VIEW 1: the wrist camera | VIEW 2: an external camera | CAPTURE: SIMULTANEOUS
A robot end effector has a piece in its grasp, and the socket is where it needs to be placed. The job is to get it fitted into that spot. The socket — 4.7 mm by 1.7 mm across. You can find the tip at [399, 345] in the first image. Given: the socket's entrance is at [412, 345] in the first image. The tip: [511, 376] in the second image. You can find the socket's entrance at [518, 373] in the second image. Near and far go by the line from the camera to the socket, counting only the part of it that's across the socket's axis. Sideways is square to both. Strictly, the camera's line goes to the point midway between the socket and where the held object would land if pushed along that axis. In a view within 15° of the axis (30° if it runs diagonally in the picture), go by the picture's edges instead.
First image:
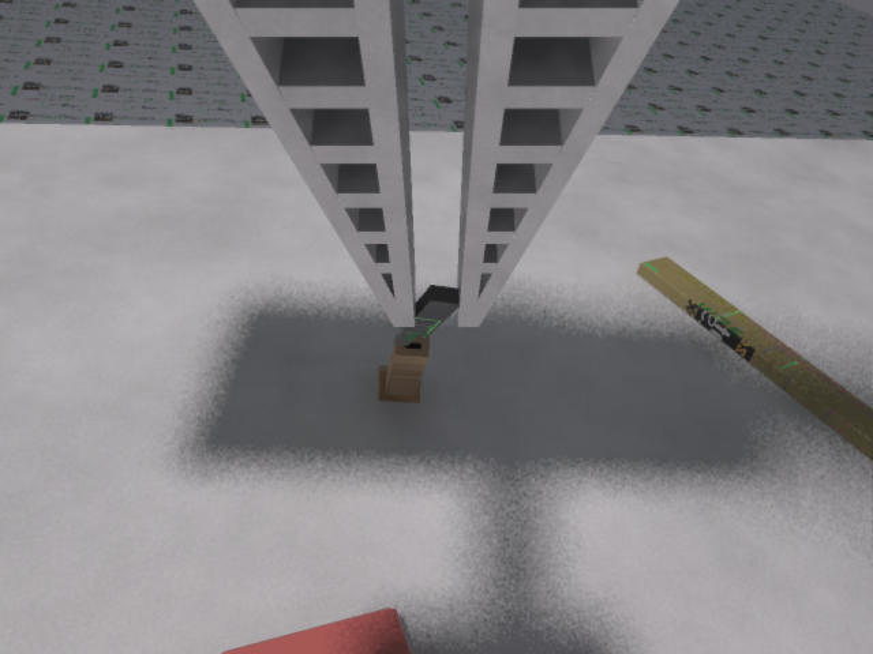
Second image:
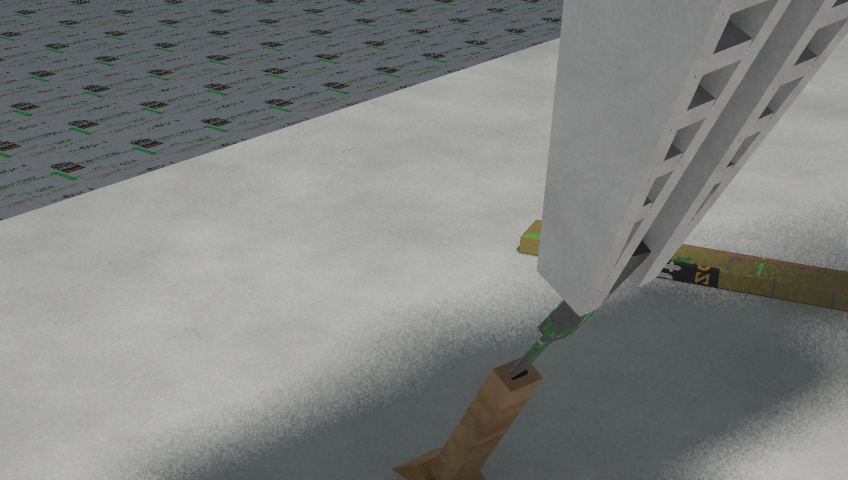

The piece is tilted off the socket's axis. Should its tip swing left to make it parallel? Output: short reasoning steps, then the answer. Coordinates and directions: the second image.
Tip at [511, 376]
10 mm back along its center line: [541, 345]
If it were straight, that would be at [532, 343]
The difference has a component of 7.9 px right
At about 5.59 px/mm, that's 7.9 / 5.59 = 1.4 mm
Its rear end leans asin(1.4 / 10) = 8° that way, so its tip points left
Final answer: no
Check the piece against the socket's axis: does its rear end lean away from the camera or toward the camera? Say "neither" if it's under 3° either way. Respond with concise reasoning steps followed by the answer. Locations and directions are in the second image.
Tip at [511, 376]
10 mm back along its center line: [541, 345]
If it were straight, that would be at [532, 343]
The difference has a component of 4.2 px away from the camera
At about 3.81 px/mm, that's 4.2 / 3.81 = 1.1 mm
Its rear end leans asin(1.1 / 10) = 6° that way, so its tip points toward the camera
Final answer: away
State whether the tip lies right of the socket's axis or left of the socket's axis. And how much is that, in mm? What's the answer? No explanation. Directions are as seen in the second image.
left, 0.8 mm
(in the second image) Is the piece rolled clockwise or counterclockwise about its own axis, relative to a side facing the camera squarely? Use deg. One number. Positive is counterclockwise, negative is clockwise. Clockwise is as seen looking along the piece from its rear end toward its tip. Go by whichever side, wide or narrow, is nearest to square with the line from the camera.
-18
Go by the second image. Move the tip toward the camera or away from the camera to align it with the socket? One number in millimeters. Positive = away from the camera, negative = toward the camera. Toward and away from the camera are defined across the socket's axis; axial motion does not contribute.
3.7
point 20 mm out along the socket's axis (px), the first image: [422, 314]
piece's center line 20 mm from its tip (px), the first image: [420, 321]
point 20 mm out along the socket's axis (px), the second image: [562, 307]
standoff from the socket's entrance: 2.0 mm
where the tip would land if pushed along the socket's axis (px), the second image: [506, 383]
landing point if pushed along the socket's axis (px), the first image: [398, 347]
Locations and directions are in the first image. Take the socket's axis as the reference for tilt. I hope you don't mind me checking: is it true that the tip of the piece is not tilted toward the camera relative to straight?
Yes
